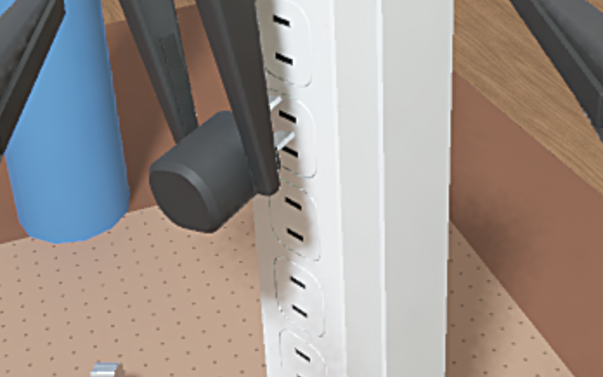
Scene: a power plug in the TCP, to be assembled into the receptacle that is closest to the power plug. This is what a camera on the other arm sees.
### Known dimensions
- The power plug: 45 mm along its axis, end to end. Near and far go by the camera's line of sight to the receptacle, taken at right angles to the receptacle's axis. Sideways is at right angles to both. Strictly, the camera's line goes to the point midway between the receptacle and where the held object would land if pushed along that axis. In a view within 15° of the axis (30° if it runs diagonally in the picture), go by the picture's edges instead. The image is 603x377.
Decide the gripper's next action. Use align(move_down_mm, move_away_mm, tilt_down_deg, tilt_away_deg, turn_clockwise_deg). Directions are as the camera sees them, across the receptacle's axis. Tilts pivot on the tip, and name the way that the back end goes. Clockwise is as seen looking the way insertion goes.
align(6.3, 5.4, -7, 1, 15)

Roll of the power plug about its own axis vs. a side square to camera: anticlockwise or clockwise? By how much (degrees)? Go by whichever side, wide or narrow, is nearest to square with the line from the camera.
32° clockwise

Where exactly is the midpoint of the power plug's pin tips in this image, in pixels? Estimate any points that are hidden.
(280, 114)

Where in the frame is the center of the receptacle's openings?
(288, 133)

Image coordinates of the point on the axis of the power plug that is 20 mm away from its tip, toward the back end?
(238, 150)

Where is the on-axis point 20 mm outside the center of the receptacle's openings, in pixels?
(242, 163)

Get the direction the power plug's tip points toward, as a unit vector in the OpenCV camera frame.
[0.61, -0.44, 0.66]

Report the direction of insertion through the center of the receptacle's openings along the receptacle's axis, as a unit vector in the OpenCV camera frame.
[0.69, -0.34, 0.63]

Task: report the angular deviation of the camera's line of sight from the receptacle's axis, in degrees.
54

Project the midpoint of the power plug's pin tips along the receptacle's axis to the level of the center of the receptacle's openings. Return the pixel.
(286, 111)
